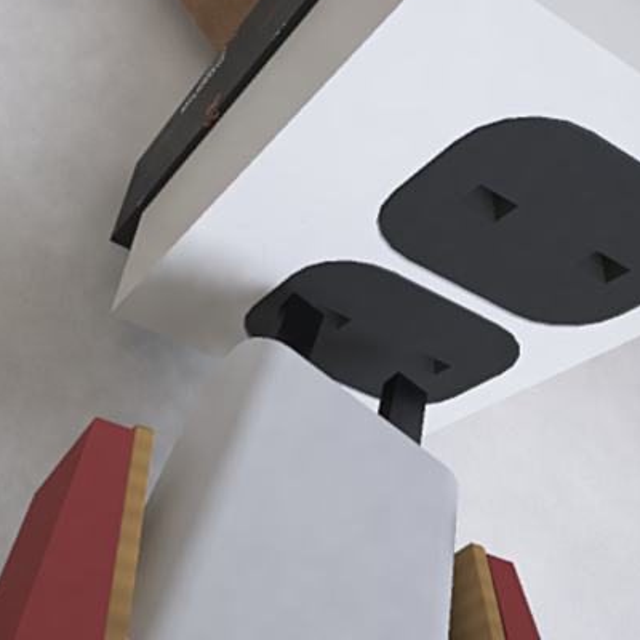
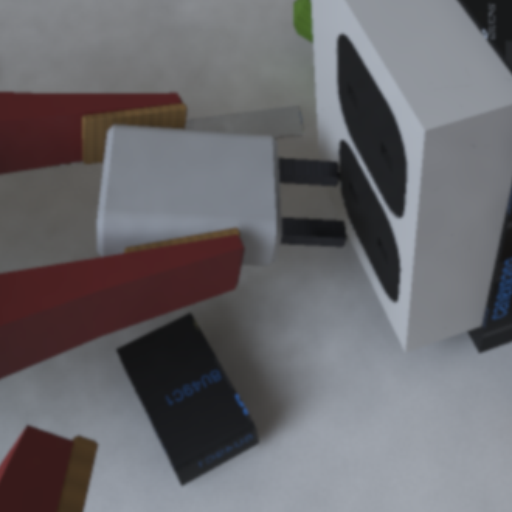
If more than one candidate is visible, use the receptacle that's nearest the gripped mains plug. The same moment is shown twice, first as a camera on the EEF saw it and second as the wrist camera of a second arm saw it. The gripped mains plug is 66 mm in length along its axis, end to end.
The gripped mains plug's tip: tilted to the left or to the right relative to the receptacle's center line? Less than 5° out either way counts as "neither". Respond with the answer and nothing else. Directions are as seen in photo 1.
Right

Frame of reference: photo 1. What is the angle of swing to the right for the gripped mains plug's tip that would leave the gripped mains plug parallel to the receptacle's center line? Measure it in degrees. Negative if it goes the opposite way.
-7

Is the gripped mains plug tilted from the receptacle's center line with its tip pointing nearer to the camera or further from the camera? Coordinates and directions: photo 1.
Further

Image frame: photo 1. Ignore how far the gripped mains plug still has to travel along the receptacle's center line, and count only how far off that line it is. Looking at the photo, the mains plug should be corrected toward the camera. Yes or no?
No

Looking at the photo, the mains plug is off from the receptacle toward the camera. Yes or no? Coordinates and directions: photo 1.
Yes

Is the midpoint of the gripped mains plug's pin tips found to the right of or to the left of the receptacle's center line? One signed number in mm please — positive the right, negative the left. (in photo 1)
-4.1

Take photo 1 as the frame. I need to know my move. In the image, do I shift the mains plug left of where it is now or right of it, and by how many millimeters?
Right of it, 4.1 mm

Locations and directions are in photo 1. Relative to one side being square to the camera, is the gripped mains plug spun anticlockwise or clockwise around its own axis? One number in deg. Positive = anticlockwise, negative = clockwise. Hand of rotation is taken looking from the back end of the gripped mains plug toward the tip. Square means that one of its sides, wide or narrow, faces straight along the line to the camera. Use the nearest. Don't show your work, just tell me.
-27
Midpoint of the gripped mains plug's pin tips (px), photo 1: (354, 347)
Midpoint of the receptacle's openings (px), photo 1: (379, 341)
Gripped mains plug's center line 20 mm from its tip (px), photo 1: (331, 435)
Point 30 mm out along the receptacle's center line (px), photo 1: (369, 514)
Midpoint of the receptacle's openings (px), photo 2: (367, 220)
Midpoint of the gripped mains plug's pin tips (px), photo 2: (341, 203)
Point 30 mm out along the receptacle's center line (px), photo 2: (266, 253)
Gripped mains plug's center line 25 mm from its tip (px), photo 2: (253, 198)
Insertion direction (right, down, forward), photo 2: [0.94, -0.29, 0.19]
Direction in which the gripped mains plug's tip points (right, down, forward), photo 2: [0.98, 0.06, 0.17]
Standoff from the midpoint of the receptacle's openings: 5.2 mm
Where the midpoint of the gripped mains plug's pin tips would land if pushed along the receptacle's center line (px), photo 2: (358, 197)
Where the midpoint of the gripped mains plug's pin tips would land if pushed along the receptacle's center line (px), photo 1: (356, 320)

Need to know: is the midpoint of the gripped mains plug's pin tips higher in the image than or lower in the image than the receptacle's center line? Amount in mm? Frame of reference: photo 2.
7.0 mm higher

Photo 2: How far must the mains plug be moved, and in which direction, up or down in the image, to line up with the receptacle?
7.0 mm down
